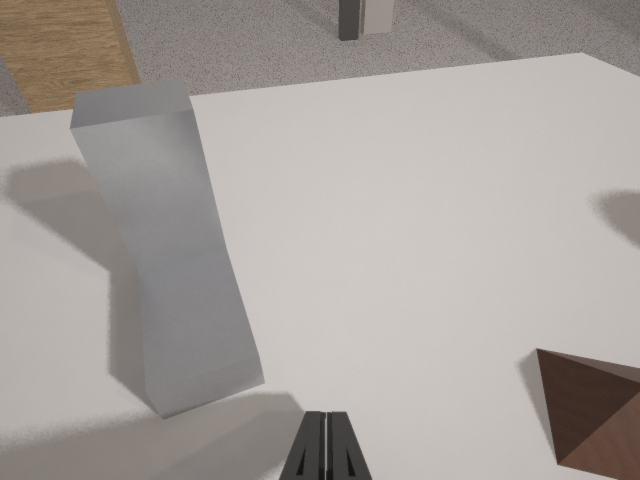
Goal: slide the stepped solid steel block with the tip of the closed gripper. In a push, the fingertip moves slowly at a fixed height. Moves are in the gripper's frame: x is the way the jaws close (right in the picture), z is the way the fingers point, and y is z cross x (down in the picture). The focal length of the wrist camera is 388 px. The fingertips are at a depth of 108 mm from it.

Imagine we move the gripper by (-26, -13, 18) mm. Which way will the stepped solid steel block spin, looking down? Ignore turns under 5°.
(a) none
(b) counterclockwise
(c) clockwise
a
